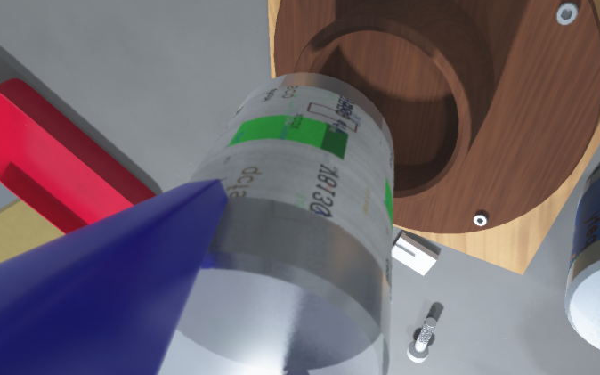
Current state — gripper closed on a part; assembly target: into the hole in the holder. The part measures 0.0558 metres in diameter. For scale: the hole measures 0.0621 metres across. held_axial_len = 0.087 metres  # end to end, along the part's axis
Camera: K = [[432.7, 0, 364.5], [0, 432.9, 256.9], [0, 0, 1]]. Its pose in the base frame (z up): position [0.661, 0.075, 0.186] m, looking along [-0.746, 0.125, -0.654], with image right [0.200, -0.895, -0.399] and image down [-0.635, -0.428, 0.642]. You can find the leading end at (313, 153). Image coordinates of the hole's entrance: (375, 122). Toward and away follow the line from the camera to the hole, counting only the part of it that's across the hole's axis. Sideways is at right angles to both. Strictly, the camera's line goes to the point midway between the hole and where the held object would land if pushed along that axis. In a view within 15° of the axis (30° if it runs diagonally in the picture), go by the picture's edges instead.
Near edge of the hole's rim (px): (432, 64)
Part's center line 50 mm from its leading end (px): (285, 245)
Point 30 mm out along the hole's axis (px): (339, 163)
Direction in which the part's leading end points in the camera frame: [0.06, -0.66, 0.75]
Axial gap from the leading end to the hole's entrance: 0.0241 m
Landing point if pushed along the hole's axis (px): (343, 122)
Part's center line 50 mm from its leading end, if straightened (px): (226, 242)

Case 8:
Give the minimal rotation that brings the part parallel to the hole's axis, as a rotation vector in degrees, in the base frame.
[-19, -7, 0]

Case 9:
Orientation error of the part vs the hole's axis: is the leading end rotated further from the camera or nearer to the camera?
Further

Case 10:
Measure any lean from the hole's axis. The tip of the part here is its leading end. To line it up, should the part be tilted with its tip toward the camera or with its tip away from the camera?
Tilt it 15.2° with its tip toward the camera.

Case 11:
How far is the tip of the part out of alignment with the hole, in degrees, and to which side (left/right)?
13.5 degrees, left

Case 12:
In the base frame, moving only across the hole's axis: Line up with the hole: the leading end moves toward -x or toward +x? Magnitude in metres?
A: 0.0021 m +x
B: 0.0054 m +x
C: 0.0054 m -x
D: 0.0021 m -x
B

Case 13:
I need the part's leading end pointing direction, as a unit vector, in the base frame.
[-0.13, 0.32, -0.94]

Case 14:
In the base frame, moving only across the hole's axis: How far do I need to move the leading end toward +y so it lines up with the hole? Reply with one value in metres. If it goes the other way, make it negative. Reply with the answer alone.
-0.0121

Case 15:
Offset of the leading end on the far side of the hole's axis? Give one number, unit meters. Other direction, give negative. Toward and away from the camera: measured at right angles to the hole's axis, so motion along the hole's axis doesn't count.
+0.0101
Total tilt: 20.2°
